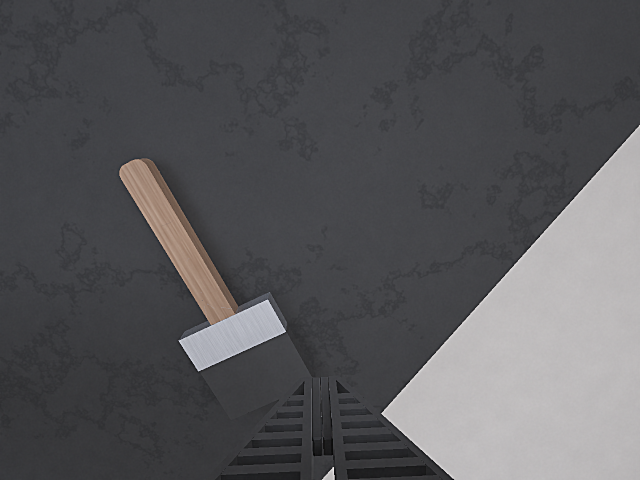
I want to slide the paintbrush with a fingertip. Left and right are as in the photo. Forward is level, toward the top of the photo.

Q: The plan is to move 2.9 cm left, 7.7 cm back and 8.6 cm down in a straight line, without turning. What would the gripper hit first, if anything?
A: Nothing
